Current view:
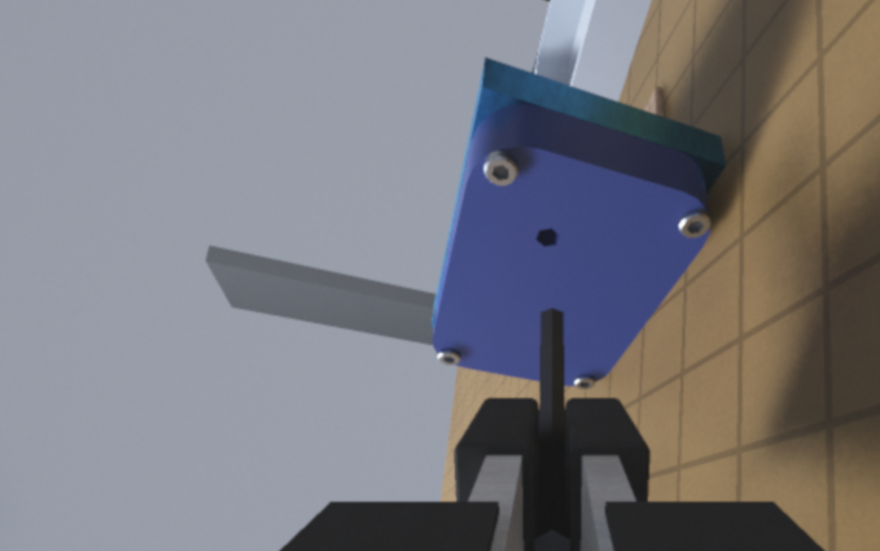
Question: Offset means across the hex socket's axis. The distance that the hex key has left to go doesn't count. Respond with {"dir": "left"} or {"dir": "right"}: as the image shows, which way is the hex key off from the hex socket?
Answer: {"dir": "right"}
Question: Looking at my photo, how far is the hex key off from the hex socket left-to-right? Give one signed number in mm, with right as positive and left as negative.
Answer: +1 mm
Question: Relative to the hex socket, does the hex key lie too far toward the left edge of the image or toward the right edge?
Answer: It lies too far toward the right edge.
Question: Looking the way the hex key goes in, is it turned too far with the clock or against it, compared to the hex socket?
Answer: Against it
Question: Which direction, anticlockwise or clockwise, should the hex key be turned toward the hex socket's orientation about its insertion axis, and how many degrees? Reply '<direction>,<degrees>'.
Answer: clockwise,18
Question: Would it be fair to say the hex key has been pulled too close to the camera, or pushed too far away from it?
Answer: pulled
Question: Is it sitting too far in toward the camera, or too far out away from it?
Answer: Too far in toward the camera
